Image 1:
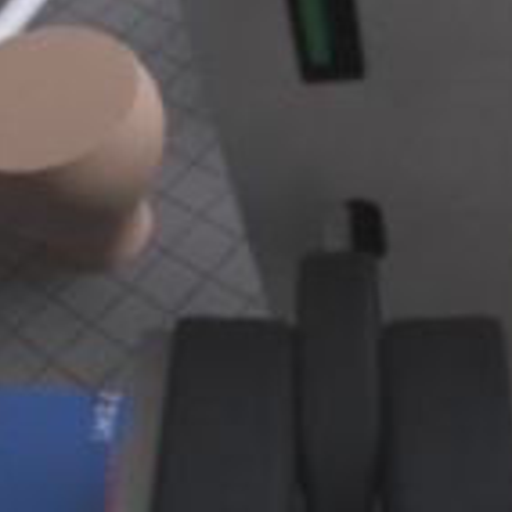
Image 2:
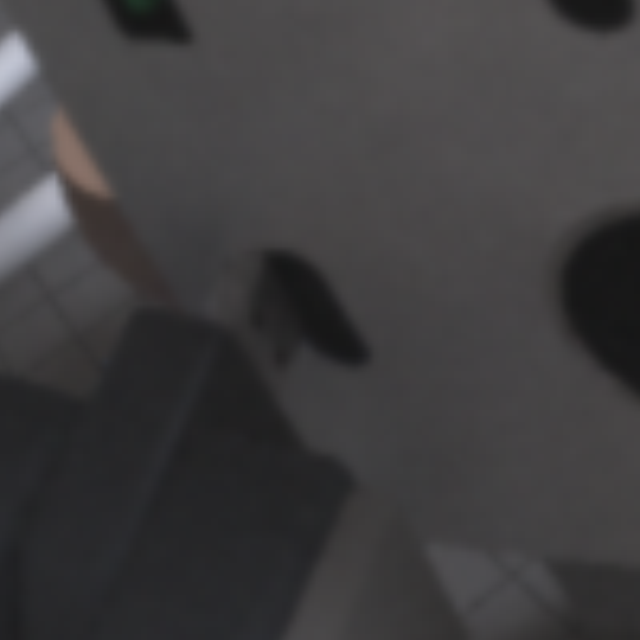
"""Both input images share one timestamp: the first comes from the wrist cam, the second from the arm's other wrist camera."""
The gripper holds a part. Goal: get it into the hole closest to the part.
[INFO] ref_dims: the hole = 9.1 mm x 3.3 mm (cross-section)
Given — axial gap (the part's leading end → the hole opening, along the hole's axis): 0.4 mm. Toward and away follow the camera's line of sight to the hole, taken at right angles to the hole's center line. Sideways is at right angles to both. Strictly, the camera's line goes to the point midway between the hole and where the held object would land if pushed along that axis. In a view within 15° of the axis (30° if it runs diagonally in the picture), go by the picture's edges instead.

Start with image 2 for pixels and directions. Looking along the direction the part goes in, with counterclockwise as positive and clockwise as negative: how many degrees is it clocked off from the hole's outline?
-7°

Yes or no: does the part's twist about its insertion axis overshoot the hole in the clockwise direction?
Yes
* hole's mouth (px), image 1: (360, 232)
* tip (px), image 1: (336, 225)
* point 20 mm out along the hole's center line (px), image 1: (365, 422)
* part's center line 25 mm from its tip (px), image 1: (339, 481)
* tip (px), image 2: (270, 290)
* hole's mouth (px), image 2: (315, 309)
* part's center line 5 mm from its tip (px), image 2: (240, 358)
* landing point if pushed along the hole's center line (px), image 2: (273, 284)
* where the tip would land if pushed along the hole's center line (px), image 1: (336, 221)

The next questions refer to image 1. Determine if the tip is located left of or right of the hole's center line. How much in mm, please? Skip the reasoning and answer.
left, 2.2 mm
